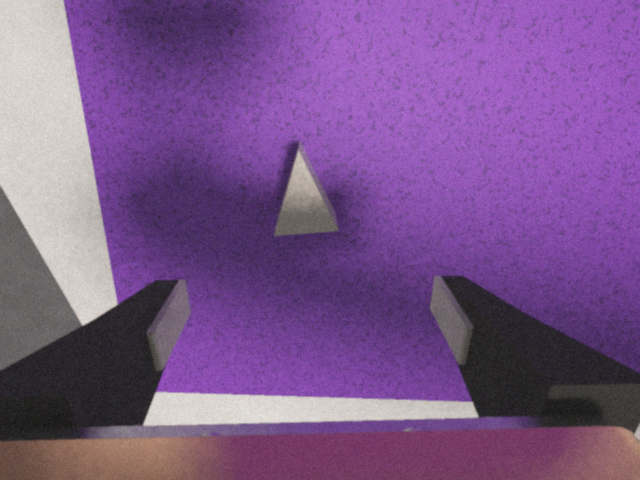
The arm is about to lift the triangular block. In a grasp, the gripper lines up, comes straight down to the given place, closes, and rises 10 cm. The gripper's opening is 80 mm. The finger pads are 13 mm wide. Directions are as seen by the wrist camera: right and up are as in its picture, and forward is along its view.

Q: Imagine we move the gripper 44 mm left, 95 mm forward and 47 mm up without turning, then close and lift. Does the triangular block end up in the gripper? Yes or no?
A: No

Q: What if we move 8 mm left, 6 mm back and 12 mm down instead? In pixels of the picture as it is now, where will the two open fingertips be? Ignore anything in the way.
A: (157, 338) and (413, 333)

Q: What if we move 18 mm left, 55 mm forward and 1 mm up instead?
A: (191, 276) and (359, 273)

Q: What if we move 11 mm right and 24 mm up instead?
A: (223, 222) and (465, 219)

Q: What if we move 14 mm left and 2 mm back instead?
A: (142, 297) and (390, 293)
